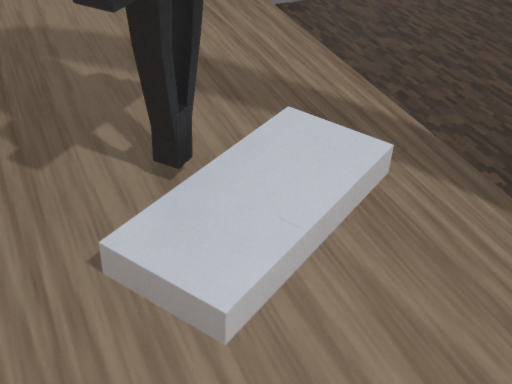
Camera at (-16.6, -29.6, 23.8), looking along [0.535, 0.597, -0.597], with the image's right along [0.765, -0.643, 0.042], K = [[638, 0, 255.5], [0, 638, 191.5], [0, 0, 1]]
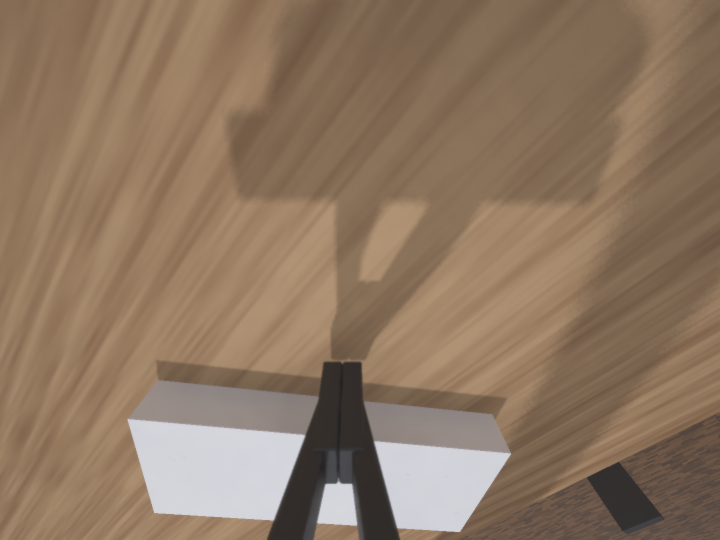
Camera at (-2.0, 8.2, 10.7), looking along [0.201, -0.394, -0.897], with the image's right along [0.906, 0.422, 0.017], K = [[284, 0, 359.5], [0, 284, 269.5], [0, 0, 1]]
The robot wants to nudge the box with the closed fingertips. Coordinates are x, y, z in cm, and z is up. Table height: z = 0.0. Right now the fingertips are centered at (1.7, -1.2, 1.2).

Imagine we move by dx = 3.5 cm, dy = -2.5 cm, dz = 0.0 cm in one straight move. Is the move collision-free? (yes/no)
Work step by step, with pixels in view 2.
Path of the gripper's tip: (342, 377) to (386, 429)
Height above the table: 1.2 cm to 1.2 cm
After 2.4 cm, a finger hits the box at (352, 439).
Answer: no

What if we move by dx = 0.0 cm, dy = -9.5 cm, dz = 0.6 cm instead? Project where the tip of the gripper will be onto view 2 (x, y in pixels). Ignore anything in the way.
(275, 496)
